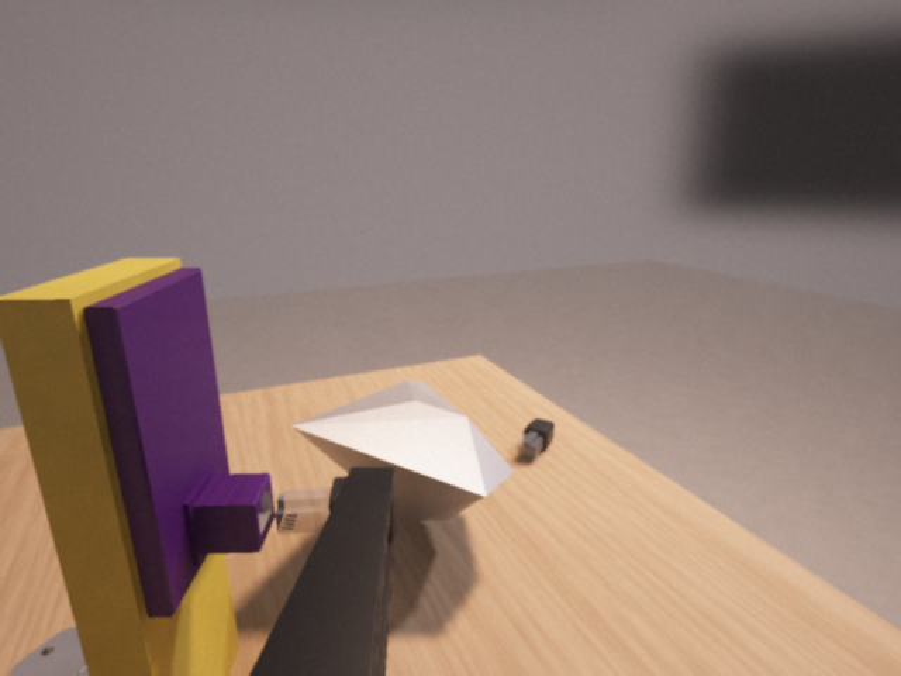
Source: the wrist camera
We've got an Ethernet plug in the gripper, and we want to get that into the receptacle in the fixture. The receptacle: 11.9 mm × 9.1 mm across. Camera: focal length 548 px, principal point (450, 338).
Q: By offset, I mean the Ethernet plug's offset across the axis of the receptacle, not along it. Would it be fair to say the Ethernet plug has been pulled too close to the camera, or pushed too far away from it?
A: pushed
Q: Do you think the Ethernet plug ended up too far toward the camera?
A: No
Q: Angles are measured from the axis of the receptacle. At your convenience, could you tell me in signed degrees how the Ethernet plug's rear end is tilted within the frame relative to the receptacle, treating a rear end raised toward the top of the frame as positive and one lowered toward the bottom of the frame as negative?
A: +2°
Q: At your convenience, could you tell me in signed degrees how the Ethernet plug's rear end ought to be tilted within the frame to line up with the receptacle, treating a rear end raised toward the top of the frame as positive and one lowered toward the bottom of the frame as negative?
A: -2°
